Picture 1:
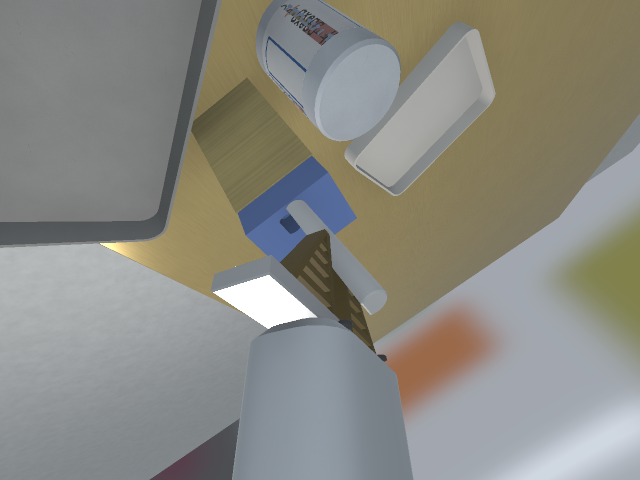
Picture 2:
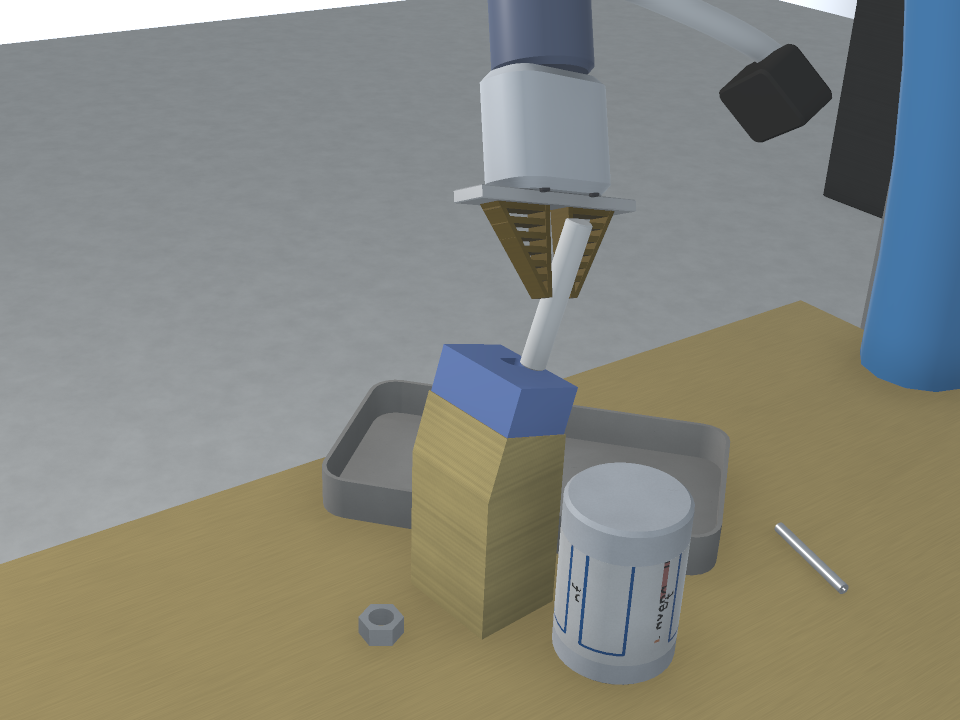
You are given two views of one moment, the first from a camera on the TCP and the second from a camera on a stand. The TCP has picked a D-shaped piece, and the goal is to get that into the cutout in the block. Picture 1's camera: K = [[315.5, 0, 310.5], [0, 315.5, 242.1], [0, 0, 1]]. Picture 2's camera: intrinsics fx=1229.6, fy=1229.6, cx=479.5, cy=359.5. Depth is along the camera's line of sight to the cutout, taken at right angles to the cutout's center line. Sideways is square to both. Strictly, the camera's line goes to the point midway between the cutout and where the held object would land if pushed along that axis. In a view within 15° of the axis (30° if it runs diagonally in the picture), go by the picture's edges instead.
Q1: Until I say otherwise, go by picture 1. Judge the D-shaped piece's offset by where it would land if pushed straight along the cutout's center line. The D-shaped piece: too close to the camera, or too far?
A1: Too close
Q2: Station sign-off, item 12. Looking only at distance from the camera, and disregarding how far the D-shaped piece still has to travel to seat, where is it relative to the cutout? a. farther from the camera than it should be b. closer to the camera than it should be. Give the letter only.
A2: b
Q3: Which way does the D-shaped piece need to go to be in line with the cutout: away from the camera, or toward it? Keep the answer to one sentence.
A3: It needs to go away from the camera.
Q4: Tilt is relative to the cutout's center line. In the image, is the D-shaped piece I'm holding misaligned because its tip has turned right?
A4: No
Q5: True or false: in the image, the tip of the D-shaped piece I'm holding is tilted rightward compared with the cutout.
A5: False
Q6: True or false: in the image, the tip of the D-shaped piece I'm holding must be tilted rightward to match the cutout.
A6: True
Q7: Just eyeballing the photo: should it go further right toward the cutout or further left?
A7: It should go further left.
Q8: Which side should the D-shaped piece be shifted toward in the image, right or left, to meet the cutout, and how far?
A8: Left, 6.6 mm
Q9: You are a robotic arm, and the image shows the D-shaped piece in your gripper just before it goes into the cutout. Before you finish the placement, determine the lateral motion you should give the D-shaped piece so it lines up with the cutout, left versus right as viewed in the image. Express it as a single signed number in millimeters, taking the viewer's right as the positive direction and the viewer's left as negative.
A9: -6.6 mm
